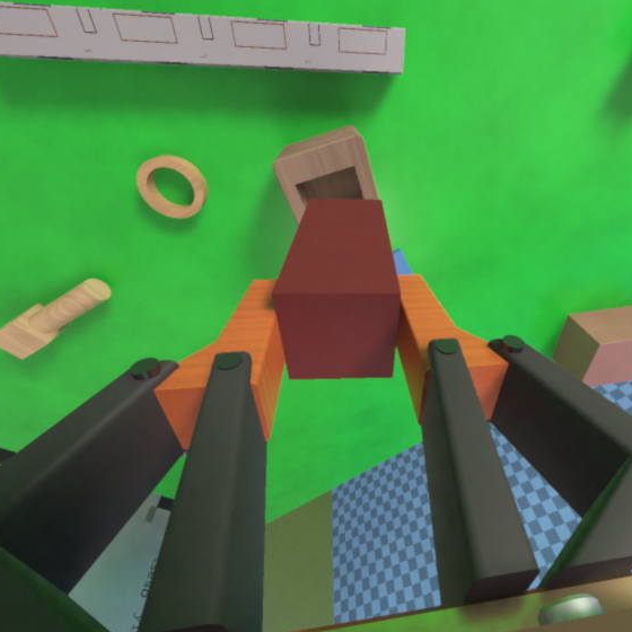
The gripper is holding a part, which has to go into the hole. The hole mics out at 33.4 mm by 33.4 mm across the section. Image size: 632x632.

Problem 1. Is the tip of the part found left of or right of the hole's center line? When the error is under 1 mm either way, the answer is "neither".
Right
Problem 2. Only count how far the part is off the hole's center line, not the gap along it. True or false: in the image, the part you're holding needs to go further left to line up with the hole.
True
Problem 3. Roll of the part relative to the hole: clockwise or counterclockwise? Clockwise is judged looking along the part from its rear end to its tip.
Clockwise
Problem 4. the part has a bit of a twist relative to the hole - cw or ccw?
cw
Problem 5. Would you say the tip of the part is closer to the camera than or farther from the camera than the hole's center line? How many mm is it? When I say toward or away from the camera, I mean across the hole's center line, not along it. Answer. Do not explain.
Farther, 3 mm
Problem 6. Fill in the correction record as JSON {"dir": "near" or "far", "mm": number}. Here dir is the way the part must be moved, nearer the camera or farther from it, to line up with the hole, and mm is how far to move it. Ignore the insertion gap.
{"dir": "near", "mm": 3}
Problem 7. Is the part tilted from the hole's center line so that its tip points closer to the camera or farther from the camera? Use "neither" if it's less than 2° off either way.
neither
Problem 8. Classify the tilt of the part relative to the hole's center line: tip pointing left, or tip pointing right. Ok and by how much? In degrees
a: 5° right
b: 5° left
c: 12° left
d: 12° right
a
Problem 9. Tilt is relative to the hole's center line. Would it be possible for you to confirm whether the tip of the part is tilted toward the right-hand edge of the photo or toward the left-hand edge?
It is tilted toward the right-hand edge.
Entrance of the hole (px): [335, 204]
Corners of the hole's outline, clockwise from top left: [294, 184], [354, 165], [371, 223], [317, 240]
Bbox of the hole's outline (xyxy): [294, 165, 371, 240]
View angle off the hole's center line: 17°
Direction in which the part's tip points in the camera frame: [-0.06, -0.58, 0.81]
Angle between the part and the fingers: 6°
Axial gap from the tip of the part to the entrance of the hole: 35 mm
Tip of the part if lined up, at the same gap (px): [337, 228]
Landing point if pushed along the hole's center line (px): [343, 209]
